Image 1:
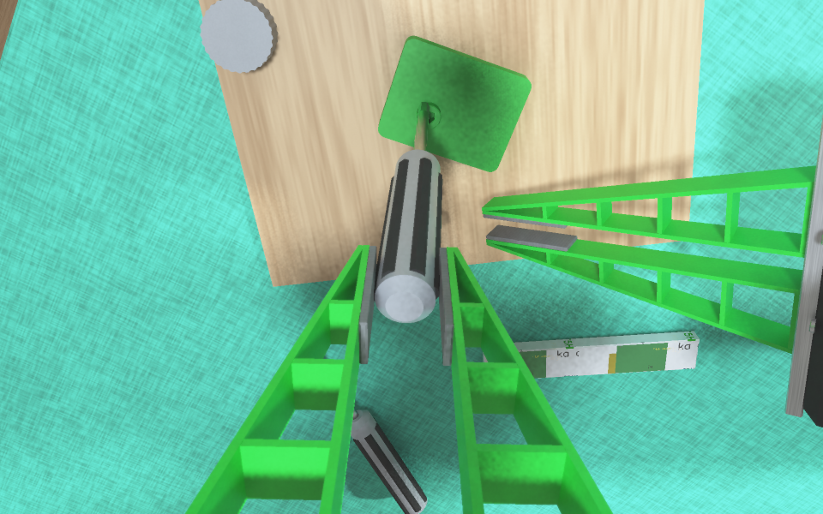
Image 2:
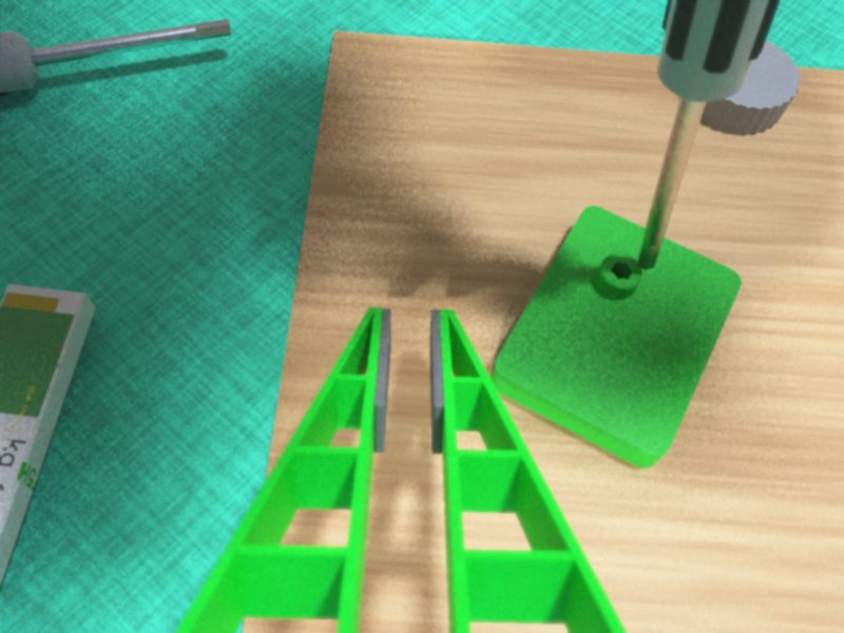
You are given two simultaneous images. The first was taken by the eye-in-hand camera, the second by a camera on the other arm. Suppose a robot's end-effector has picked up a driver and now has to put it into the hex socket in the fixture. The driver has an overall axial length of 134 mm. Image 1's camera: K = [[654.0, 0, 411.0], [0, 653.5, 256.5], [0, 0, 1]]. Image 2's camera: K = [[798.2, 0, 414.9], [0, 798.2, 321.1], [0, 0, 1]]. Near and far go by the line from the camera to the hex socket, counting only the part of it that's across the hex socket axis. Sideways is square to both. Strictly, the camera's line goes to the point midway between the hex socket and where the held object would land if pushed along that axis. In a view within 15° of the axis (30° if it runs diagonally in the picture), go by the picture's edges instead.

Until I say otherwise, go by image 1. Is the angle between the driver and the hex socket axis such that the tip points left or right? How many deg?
Right, 3 deg
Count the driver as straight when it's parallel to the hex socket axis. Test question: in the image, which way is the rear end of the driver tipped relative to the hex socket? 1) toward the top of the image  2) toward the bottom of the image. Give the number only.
2
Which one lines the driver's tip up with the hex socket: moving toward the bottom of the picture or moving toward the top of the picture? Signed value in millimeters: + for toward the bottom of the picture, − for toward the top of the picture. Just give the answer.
5
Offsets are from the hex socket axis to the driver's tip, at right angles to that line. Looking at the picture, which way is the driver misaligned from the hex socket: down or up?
Up
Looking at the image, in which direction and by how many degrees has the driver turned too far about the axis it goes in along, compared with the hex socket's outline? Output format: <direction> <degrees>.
counterclockwise 18
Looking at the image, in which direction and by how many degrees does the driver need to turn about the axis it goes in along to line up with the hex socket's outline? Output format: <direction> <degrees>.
clockwise 18
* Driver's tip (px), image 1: (424, 106)
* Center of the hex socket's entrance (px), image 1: (428, 117)
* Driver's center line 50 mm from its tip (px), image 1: (419, 158)
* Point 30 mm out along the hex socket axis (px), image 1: (430, 138)
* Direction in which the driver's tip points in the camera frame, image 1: [0.05, -0.56, 0.82]
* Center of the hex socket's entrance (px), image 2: (622, 269)
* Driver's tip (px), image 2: (645, 263)
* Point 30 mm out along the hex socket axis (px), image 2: (661, 195)
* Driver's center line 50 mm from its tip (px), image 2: (690, 108)
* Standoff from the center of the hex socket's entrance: 2 mm
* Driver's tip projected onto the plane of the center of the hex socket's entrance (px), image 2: (643, 266)
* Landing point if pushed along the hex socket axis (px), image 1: (424, 105)
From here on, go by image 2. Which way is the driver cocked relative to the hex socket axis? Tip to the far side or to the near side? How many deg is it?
0 deg
